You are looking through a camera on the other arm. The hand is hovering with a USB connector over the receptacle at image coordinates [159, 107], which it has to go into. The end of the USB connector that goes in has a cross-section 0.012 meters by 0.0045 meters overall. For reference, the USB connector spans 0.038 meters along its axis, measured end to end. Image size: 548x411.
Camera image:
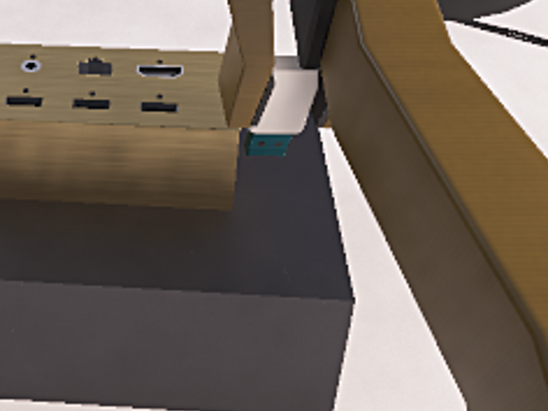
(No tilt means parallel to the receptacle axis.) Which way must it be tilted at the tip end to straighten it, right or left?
right
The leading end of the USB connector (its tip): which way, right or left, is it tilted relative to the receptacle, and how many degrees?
Left, 7.7°
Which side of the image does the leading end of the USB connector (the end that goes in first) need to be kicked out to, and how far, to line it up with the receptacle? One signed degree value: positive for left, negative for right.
-7.7°
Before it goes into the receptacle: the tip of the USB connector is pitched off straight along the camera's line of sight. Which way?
Away from the lens
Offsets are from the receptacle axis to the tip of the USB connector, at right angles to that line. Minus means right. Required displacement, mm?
33.6 mm
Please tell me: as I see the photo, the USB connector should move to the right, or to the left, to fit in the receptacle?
To the left
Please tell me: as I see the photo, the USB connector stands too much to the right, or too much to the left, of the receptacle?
Too much to the right
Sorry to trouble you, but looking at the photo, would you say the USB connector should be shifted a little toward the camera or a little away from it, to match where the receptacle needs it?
away
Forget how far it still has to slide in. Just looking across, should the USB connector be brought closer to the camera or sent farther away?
farther away
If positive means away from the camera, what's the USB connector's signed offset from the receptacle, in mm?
-17.1 mm
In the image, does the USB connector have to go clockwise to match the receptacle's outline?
Yes.
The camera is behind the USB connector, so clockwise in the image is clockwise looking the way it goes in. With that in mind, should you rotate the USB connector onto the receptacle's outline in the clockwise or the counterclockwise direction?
Rotate it in the clockwise direction.
